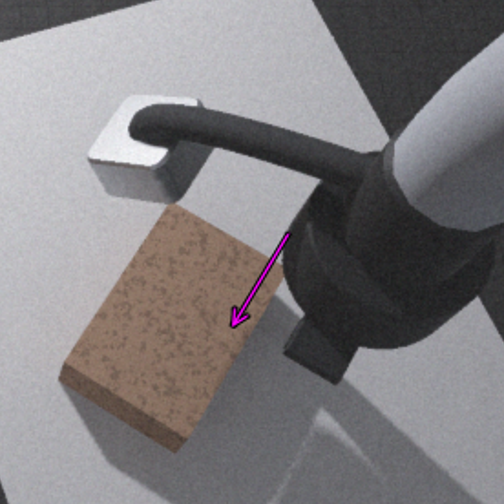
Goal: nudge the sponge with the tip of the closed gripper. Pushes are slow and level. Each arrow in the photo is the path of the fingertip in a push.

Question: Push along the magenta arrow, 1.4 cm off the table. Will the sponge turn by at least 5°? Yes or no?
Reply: Yes
